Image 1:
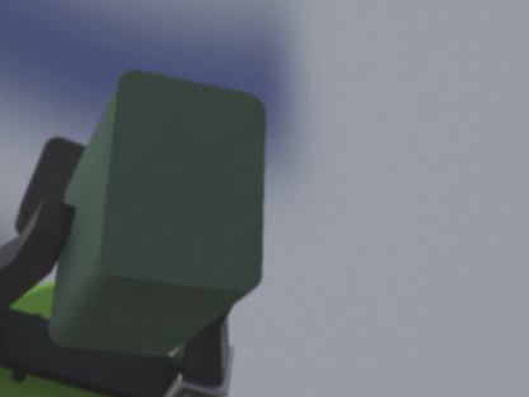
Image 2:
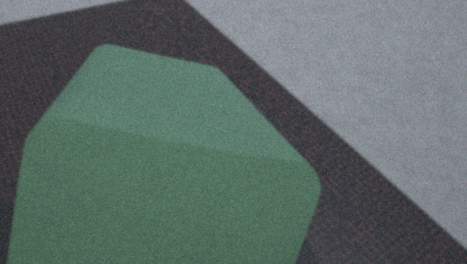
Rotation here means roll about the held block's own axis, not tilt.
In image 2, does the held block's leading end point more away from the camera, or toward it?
Away

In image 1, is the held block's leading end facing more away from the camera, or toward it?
Toward

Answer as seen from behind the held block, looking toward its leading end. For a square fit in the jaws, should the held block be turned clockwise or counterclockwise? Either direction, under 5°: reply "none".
Counterclockwise
